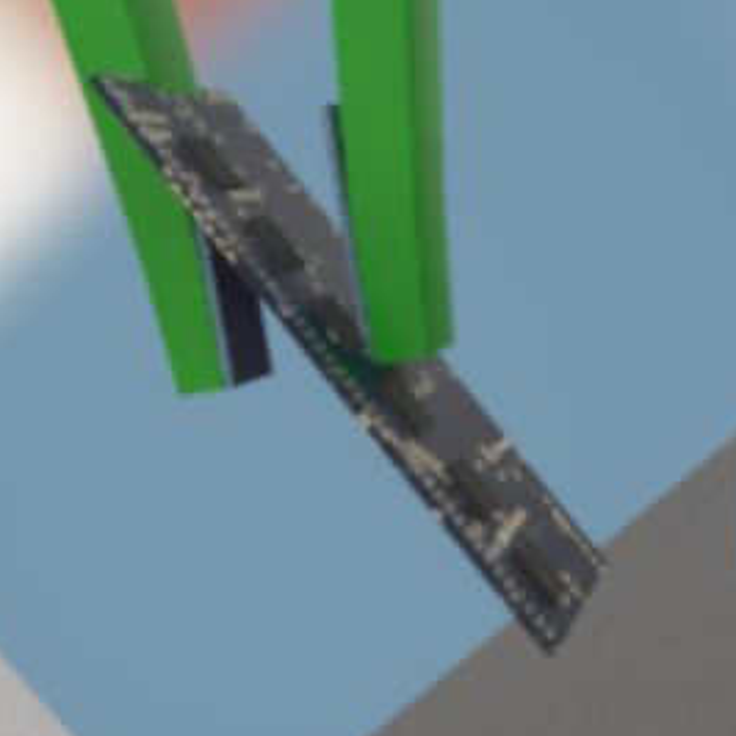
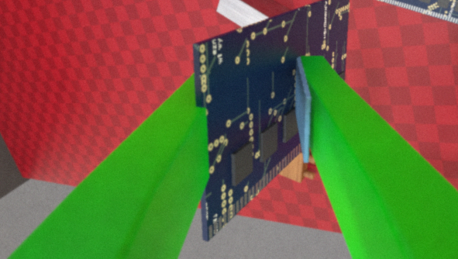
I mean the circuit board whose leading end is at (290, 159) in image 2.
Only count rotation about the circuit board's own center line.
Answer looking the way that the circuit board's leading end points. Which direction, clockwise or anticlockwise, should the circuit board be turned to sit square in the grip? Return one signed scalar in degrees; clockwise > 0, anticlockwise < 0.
-29.8
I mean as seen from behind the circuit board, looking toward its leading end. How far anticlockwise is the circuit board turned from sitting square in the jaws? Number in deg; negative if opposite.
-29.8
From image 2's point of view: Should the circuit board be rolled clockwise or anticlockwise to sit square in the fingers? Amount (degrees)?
anticlockwise, 29.8°
